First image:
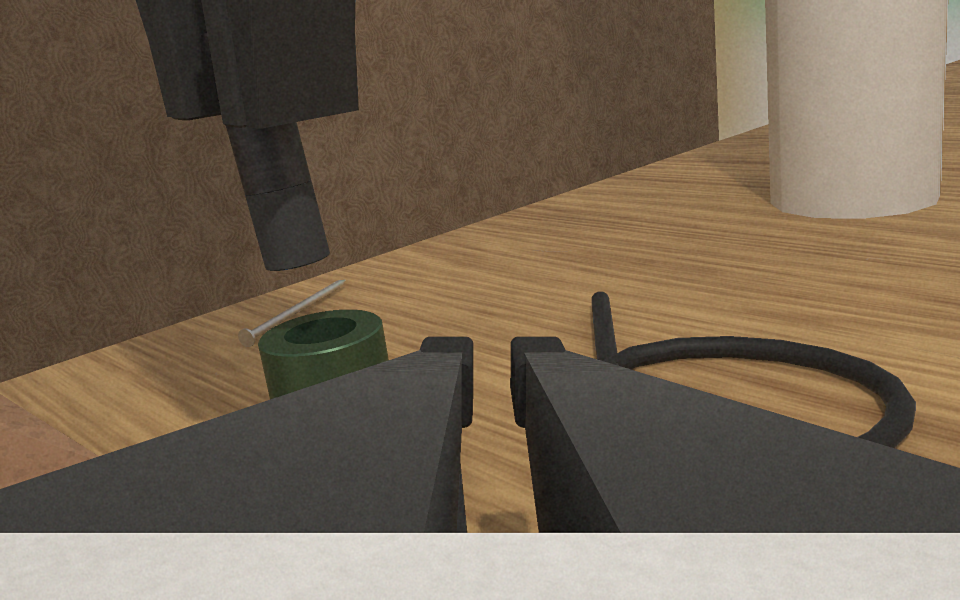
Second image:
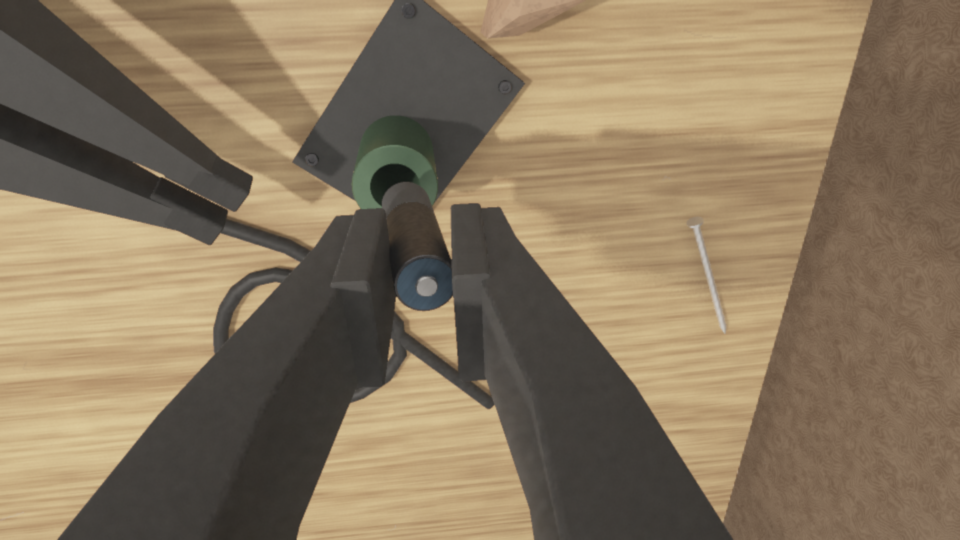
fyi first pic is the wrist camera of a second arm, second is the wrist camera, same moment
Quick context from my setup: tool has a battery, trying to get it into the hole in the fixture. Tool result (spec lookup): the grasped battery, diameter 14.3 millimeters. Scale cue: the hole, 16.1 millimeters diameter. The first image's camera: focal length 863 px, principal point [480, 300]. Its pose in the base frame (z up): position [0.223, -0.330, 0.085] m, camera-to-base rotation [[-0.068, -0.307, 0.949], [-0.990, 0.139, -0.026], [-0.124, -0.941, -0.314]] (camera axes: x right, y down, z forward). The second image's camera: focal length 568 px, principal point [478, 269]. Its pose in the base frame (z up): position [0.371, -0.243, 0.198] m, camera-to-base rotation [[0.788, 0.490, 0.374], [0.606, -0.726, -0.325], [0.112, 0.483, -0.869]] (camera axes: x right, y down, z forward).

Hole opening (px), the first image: [320, 330]
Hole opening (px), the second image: [395, 187]
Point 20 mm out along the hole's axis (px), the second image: [394, 211]
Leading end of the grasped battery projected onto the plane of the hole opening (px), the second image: [405, 186]
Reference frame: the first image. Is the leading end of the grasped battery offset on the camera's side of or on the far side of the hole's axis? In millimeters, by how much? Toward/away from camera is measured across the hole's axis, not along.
Far side, 3 mm
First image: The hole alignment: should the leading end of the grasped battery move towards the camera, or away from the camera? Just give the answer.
Towards
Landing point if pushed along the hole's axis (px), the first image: [311, 327]
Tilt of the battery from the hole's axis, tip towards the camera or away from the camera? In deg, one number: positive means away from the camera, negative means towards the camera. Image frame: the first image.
-4
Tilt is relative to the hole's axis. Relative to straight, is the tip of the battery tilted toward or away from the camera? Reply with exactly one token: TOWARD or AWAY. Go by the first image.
TOWARD
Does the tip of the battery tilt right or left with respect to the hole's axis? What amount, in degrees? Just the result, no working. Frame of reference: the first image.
Right, 4°
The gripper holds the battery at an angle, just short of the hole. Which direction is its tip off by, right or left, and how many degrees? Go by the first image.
Right, 4 degrees
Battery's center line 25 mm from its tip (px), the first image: [268, 148]
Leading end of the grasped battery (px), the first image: [298, 262]
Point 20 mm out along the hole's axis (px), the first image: [303, 243]
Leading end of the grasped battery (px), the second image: [406, 204]
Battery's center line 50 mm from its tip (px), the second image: [426, 284]
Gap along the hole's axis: 15 mm
